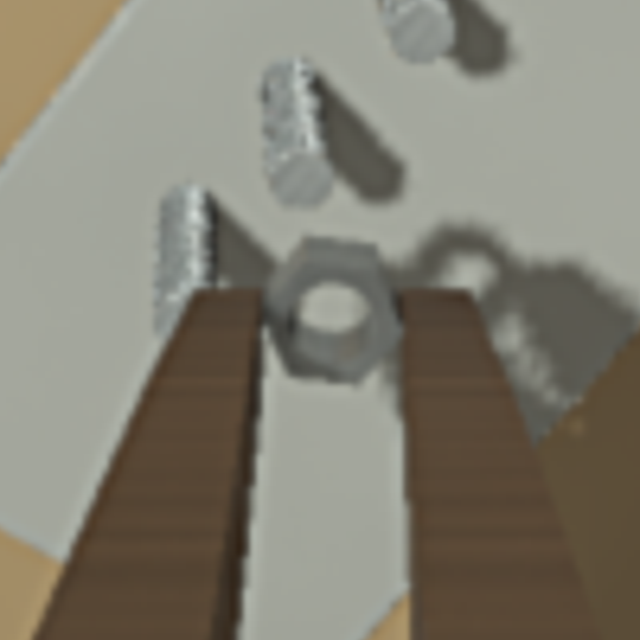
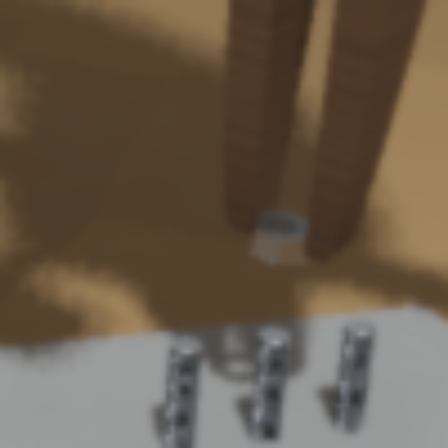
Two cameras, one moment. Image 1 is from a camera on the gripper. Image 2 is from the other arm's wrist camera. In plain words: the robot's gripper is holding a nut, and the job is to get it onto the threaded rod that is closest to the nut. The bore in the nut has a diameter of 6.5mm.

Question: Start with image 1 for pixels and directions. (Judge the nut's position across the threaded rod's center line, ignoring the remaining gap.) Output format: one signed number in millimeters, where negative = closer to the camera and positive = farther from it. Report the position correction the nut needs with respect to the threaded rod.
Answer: -2.5
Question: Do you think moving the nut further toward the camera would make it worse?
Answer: No
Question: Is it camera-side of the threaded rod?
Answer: No.
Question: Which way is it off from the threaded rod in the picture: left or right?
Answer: Right
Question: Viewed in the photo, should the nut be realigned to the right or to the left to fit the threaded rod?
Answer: Left
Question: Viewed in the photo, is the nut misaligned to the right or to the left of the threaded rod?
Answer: Right
